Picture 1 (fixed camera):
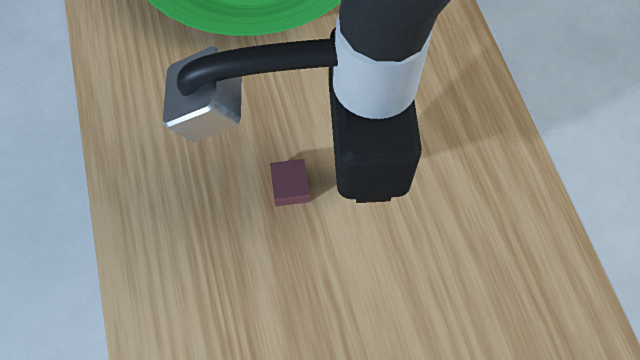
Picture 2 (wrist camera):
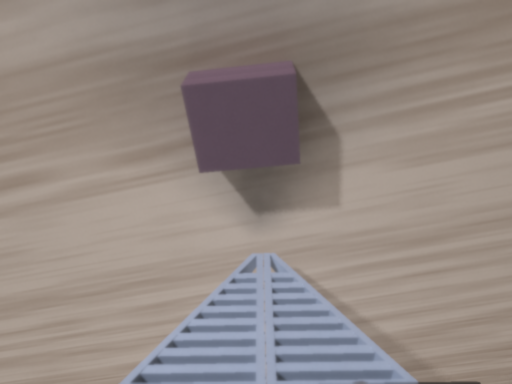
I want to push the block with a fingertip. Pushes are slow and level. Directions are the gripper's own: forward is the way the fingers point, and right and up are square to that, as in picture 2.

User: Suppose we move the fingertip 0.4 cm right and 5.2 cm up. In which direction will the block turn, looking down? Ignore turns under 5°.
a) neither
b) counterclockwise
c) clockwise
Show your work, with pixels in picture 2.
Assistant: The push goes from [263, 258] to [277, 105].
In picture 2, it goes mostly up.
The center of mass is at [244, 117].
The push's line passes right of the center of mass.
Pushing up, right of the center of mass, turns it counterclockwise.
Answer: b

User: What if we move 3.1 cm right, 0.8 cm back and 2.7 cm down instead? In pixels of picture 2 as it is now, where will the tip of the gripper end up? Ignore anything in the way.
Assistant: [354, 330]

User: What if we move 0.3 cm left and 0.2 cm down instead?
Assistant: [254, 263]

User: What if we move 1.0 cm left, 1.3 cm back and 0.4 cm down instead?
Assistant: [230, 298]

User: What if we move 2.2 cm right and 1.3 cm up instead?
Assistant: [332, 225]
